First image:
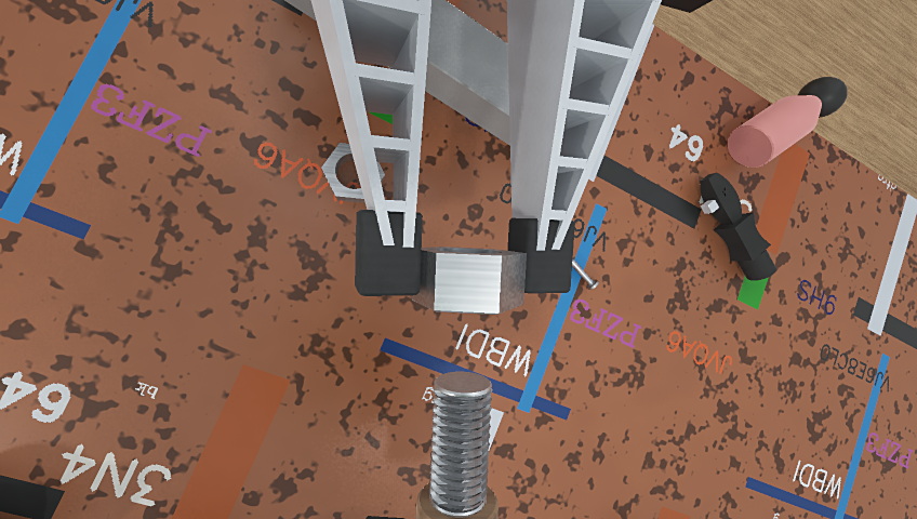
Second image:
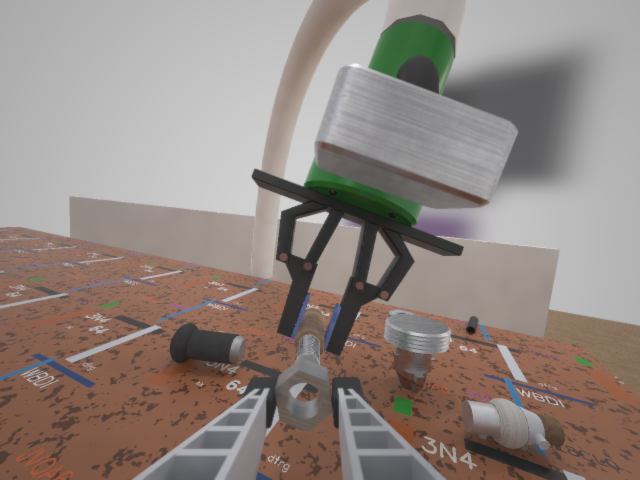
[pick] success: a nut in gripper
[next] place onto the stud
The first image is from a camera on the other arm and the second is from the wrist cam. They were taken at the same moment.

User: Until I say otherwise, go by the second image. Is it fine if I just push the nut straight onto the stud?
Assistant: Yes. It's lined up and straight, so slide it straight on.
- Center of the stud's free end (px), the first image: (463, 381)
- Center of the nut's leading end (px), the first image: (466, 302)
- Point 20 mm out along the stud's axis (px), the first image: (467, 282)
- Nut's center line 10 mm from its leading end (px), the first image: (469, 251)
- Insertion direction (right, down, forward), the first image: [-0.04, 1.00, 0.09]
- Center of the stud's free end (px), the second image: (307, 366)
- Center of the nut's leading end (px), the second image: (305, 385)
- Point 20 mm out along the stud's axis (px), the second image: (304, 391)
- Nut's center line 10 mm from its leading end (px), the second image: (303, 400)
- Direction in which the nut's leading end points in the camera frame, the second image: [0.00, 0.00, 1.00]
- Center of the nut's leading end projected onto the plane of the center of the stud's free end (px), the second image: (307, 366)
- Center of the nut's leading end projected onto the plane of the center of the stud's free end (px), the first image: (463, 381)
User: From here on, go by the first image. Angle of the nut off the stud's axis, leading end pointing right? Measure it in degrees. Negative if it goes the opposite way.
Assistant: 0
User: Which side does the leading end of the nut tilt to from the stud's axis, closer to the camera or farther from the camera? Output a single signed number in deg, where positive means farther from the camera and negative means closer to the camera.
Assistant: 0
